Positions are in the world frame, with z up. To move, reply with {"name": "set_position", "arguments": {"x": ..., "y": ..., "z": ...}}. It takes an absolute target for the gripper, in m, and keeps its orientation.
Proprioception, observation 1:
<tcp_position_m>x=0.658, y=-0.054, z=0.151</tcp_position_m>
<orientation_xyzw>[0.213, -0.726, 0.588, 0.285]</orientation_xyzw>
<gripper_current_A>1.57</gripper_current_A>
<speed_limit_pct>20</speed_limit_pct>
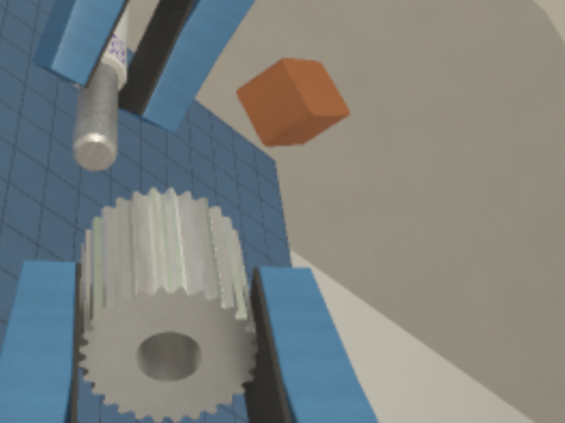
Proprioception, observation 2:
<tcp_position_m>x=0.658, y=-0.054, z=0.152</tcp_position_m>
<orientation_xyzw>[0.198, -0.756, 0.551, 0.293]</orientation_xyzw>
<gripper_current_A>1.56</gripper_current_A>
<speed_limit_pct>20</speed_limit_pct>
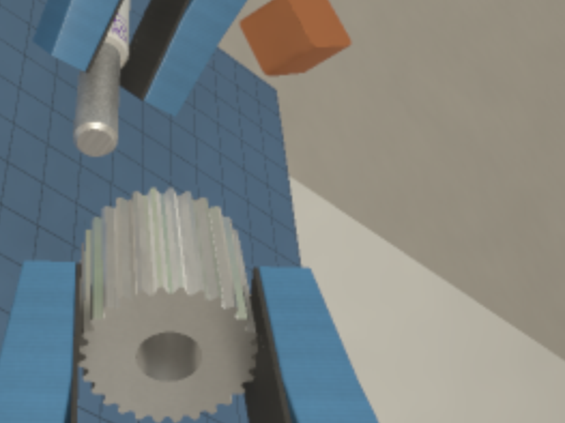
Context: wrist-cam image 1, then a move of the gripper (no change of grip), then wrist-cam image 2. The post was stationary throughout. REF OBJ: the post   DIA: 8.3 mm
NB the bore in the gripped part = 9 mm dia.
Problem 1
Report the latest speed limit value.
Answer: 20%

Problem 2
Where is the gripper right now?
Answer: x=0.658, y=-0.054, z=0.152

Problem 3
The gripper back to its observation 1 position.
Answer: {"name": "set_position", "arguments": {"x": 0.658, "y": -0.054, "z": 0.151}}

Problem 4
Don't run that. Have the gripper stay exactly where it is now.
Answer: {"name": "set_position", "arguments": {"x": 0.658, "y": -0.054, "z": 0.152}}
